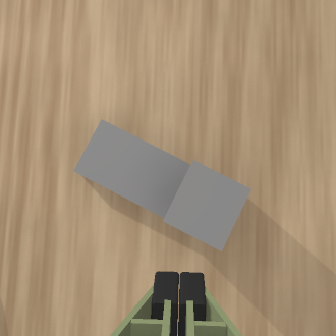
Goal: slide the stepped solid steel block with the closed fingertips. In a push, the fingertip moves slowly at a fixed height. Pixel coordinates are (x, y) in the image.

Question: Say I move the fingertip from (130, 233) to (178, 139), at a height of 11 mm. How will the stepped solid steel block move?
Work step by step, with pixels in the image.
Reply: In the image, it goes mostly up.
The center of mass is at (179, 191).
The push's line passes left of the center of mass.
Pushing up, left of the center of mass, turns it clockwise.
Answer: It slides, and turns clockwise by about 55° (seen from above).
